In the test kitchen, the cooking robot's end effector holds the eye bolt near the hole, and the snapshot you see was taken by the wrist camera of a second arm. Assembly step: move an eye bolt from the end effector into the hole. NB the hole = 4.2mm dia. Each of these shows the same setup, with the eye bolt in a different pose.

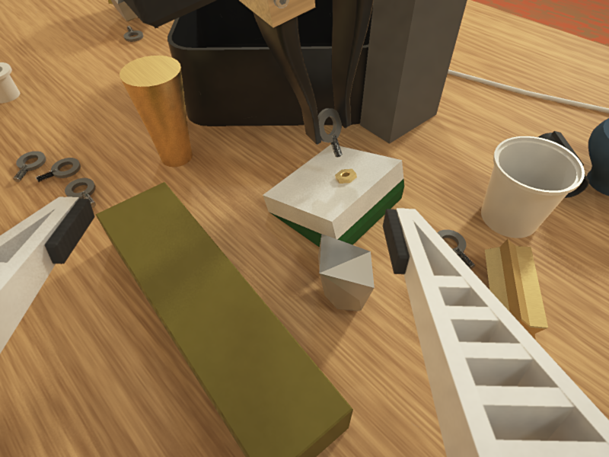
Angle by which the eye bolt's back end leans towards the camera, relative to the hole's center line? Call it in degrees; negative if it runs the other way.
-3

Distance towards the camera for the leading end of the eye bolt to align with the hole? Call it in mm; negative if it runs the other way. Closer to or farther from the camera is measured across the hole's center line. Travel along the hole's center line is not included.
2.6
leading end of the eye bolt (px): [338, 155]
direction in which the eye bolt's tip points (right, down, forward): [0.34, 0.77, 0.54]

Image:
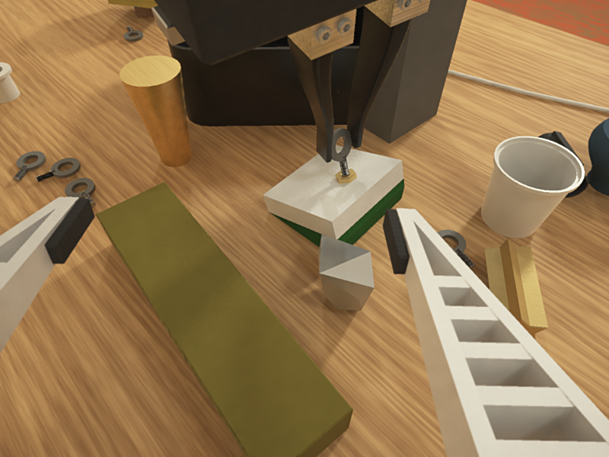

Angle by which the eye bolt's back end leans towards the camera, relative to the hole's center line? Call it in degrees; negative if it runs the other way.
0

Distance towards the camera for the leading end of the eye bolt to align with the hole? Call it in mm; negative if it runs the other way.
0.0
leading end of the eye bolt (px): [345, 173]
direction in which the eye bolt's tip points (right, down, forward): [0.22, 0.77, 0.60]

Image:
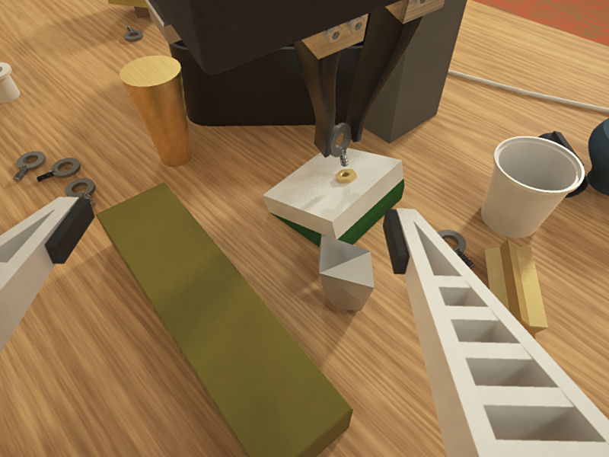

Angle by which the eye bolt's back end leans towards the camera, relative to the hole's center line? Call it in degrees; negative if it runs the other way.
17

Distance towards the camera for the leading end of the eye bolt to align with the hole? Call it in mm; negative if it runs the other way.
-1.8
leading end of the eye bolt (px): [344, 164]
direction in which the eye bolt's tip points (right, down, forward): [0.22, 0.54, 0.81]

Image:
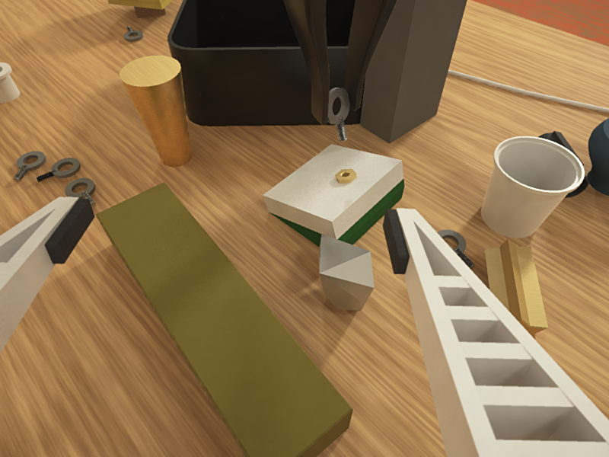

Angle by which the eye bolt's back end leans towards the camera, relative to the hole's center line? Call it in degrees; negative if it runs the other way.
0

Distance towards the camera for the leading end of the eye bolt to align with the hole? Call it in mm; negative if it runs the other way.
-3.7
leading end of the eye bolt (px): [342, 139]
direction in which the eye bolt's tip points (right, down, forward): [0.22, 0.77, 0.60]

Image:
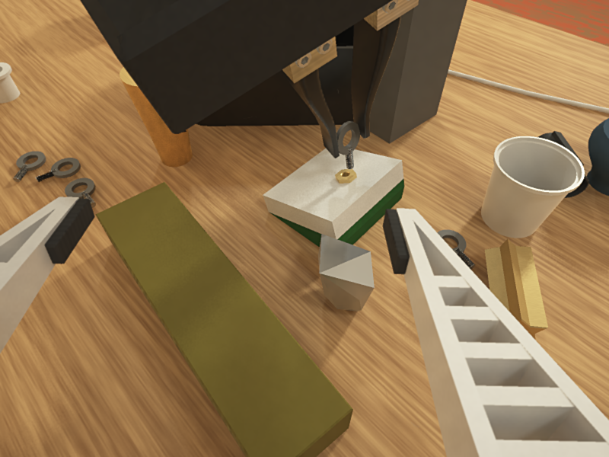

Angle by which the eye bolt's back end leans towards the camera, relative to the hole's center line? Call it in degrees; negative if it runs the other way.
4

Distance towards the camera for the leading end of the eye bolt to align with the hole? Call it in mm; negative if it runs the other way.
-1.1
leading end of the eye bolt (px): [350, 167]
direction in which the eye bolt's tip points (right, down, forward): [0.15, 0.73, 0.66]

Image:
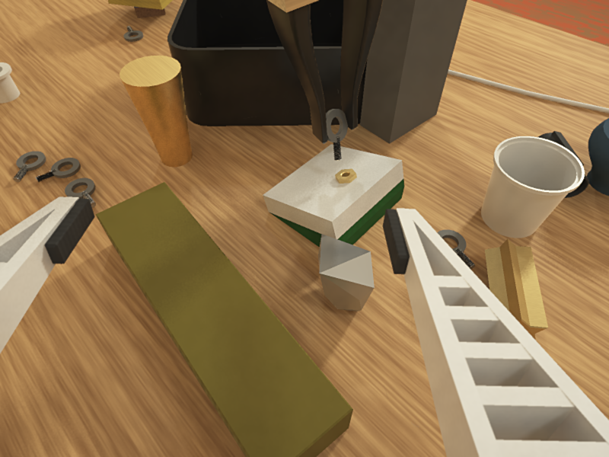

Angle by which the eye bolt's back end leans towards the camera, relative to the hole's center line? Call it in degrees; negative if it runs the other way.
-19

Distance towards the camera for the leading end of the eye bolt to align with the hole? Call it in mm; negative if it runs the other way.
0.9
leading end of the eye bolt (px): [338, 159]
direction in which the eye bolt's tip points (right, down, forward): [0.10, 0.94, 0.32]

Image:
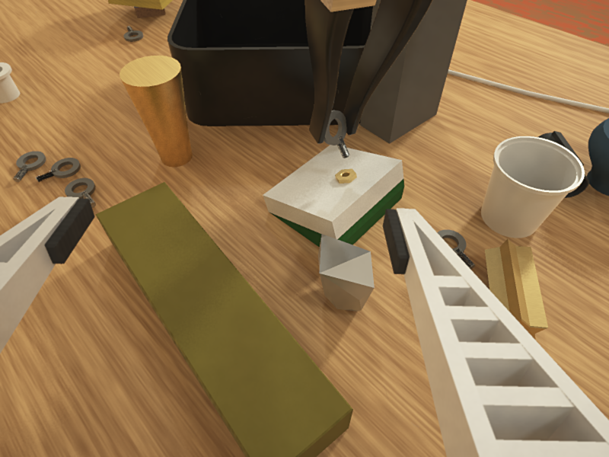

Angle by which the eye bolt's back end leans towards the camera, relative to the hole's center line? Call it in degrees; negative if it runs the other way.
3

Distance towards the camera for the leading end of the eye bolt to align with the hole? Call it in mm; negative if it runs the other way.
-1.4
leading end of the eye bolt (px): [346, 156]
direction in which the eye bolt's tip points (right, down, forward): [0.40, 0.68, 0.61]

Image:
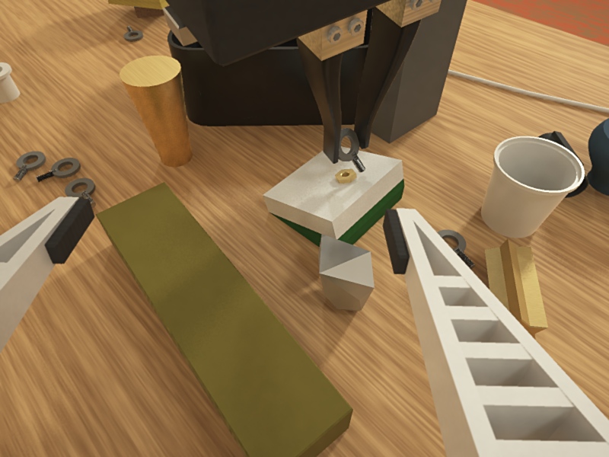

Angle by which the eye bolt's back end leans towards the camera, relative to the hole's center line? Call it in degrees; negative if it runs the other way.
-1

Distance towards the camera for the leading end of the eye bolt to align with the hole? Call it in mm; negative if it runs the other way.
-0.8
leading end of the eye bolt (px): [362, 170]
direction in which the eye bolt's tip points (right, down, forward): [0.55, 0.67, 0.51]
